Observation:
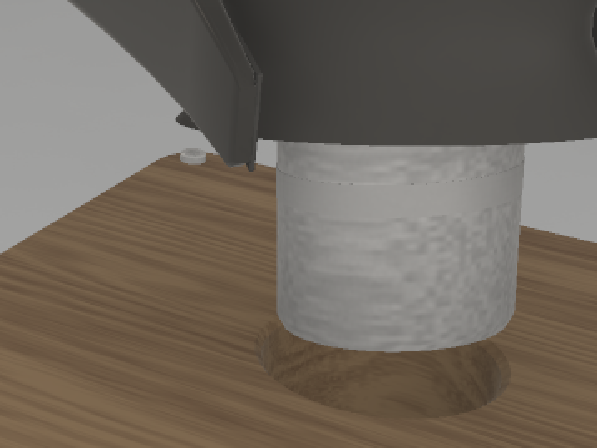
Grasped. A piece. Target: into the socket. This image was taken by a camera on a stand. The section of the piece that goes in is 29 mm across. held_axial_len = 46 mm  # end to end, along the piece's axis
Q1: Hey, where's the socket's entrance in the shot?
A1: (380, 356)
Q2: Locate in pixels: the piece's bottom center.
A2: (393, 318)
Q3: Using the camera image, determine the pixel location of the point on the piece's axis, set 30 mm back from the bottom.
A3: (400, 75)
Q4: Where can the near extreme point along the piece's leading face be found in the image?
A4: (385, 351)
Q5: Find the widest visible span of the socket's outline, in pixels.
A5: 242 px
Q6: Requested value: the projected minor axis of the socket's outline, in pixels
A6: 107 px
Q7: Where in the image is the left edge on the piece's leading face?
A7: (283, 317)
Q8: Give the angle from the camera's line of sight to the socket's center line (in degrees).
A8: 63°
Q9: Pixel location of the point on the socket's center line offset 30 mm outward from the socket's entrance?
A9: (419, 129)
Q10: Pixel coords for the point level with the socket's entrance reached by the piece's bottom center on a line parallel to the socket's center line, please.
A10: (386, 353)
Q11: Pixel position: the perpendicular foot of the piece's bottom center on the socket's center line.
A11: (386, 320)
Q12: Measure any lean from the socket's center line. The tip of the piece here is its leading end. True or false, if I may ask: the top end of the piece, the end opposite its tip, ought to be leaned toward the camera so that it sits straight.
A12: True
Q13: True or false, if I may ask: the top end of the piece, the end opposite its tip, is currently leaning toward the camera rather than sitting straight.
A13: False
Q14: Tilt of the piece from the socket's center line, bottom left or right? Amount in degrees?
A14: Right, 8°
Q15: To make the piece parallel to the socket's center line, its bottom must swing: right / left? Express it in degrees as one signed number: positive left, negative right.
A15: 8
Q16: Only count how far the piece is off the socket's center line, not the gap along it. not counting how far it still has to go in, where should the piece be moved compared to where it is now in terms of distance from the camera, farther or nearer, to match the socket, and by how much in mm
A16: nearer, 0.9 mm
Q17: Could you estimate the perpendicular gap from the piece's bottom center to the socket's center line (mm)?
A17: 1.2 mm
